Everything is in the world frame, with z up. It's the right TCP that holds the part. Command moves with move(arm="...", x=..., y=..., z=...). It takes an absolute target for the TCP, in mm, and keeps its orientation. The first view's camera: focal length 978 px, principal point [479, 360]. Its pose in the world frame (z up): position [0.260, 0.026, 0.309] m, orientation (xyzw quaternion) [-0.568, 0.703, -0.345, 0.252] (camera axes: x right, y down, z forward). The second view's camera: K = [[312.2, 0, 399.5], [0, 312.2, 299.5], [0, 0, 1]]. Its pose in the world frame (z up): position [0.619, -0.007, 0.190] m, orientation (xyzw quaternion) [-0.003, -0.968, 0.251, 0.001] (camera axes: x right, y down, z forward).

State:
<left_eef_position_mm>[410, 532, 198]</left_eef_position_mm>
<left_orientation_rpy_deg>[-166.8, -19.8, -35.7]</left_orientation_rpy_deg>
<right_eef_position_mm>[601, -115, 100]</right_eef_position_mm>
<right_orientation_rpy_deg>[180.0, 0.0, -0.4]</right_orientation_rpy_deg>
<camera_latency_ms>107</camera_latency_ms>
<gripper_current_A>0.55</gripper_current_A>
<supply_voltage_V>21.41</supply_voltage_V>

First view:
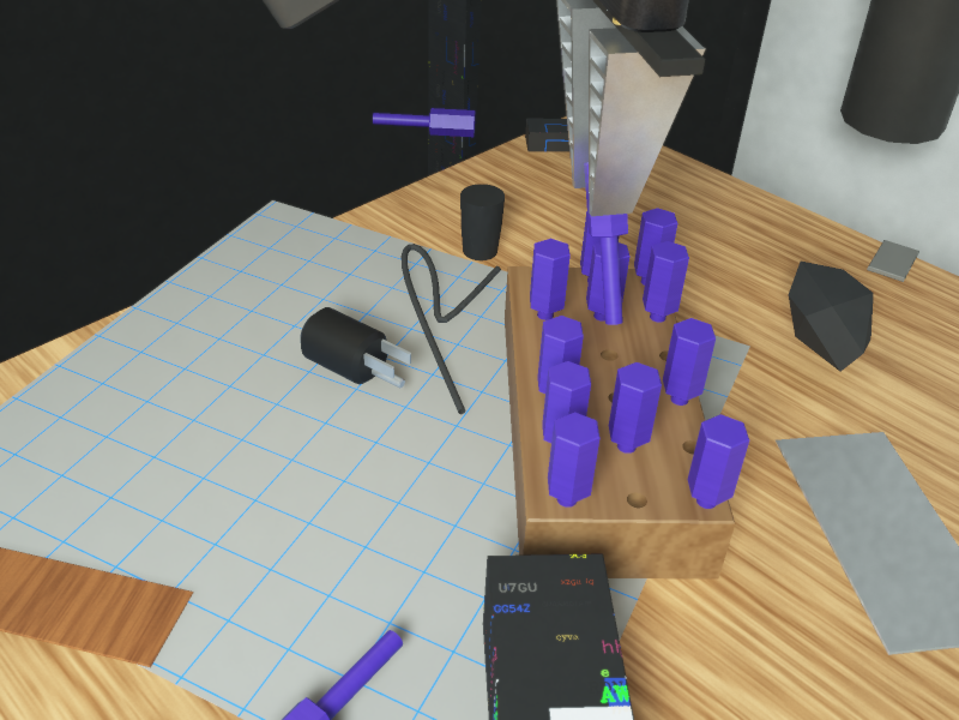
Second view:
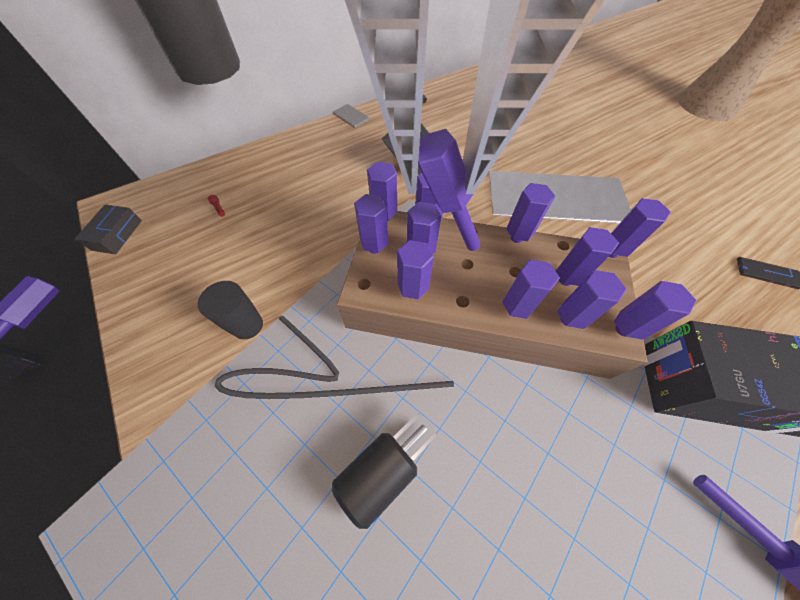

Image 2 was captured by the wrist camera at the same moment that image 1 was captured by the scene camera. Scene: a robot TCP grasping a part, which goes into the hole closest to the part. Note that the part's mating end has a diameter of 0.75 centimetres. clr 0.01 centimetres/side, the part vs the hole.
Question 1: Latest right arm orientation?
[180.0, 0.0, -0.4]
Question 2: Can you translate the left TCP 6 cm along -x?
move(arm="left", x=350, y=532, z=198)
